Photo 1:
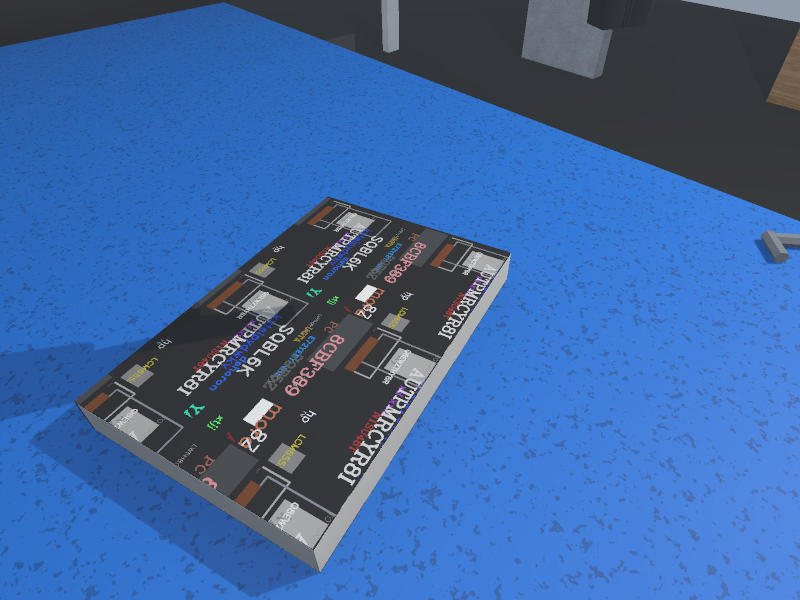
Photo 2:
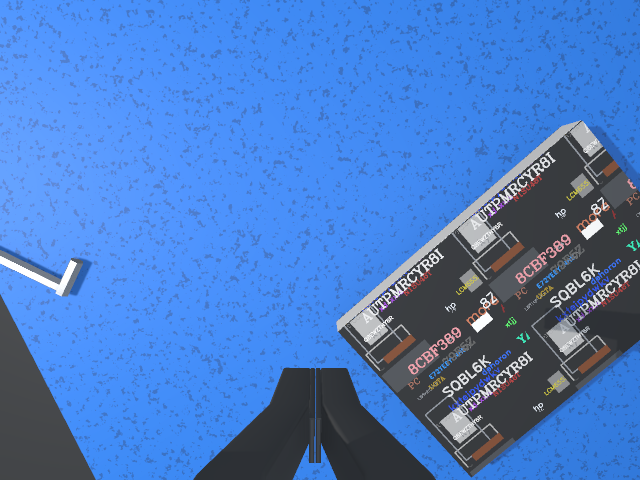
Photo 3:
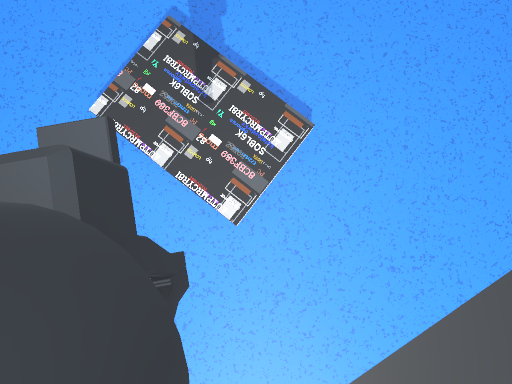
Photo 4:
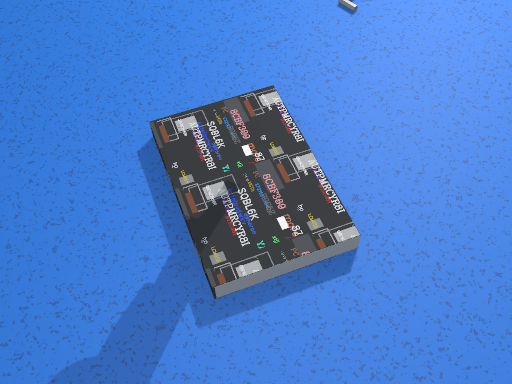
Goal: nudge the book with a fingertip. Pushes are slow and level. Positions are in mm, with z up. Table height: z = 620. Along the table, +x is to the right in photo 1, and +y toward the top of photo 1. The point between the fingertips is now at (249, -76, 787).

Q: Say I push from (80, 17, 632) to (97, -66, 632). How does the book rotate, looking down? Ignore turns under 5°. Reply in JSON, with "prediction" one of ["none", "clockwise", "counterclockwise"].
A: {"prediction": "clockwise"}
